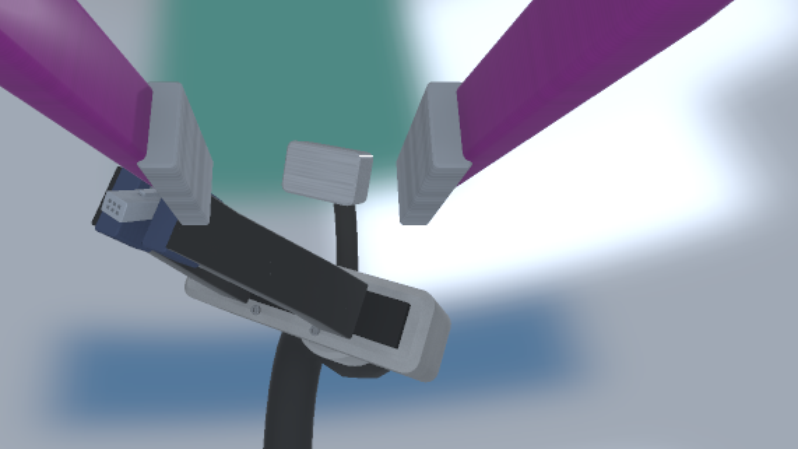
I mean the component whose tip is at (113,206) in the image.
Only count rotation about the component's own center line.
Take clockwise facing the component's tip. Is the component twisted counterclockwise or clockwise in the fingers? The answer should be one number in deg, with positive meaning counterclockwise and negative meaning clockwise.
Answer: -14

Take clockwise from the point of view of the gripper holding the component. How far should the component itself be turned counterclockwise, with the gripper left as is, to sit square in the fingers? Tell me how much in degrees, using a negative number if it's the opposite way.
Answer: -14
